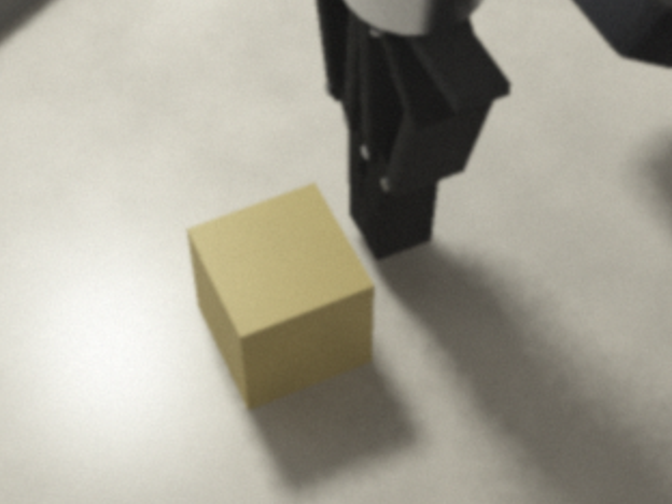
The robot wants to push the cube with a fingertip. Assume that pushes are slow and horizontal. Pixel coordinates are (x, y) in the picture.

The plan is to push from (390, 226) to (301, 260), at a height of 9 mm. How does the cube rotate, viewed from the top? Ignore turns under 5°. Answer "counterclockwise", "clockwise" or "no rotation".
counterclockwise
